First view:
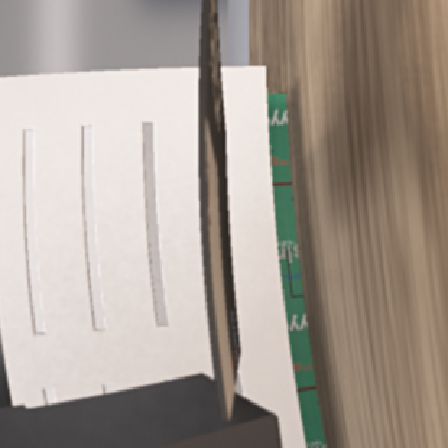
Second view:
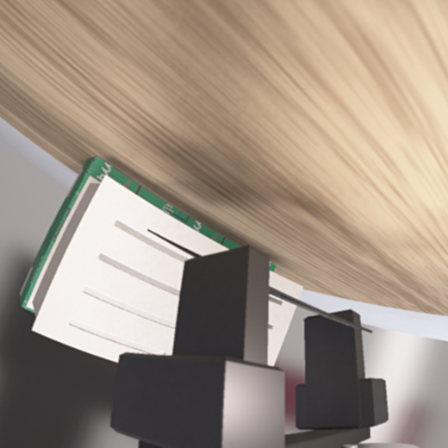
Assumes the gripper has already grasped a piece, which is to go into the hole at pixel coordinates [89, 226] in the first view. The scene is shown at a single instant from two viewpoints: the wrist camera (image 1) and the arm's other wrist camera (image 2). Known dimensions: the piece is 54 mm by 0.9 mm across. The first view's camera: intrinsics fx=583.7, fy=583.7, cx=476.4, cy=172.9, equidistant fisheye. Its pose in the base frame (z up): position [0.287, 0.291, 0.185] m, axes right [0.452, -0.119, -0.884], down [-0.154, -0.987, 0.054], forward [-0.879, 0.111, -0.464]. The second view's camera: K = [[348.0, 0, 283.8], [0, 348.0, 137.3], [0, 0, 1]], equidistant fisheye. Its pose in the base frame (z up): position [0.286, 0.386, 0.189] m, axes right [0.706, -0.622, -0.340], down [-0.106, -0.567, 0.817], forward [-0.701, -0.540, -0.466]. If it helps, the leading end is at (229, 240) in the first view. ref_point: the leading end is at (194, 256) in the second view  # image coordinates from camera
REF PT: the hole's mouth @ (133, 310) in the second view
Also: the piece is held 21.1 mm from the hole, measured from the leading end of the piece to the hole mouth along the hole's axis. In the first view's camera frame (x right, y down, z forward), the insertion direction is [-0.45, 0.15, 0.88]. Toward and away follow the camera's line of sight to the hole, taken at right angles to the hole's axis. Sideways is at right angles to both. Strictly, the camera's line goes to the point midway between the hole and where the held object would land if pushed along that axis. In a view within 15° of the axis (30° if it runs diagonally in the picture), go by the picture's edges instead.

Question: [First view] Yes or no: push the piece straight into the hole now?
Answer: No. Swing the piece's rear end 5 degrees right and 3 degrees down in the image, pivoting on its leading end. Move the piece 39.3 mm left and 2.1 mm up in the image. Then guide it straight in.
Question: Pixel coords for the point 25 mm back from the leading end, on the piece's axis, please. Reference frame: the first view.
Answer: (225, 227)
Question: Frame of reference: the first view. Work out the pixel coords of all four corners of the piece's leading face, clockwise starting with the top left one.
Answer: (223, 138), (226, 138), (240, 345), (237, 346)
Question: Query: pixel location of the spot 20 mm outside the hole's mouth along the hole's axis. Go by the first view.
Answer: (75, 220)
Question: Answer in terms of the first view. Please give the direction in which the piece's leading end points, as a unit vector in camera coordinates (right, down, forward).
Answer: [-0.37, 0.21, 0.90]
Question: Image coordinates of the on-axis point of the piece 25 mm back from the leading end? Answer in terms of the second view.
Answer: (219, 268)
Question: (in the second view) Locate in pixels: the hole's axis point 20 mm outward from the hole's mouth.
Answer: (148, 323)
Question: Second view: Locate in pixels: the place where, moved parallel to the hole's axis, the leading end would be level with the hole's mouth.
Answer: (174, 249)
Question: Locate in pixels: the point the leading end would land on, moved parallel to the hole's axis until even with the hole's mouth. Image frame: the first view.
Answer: (225, 243)
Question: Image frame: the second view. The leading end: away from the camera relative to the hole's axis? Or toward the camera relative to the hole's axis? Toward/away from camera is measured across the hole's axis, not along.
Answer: away
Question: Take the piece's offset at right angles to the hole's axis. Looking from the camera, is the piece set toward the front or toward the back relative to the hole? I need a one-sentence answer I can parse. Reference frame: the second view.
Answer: It is set toward the back.
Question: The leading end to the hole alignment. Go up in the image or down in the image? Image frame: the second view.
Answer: down
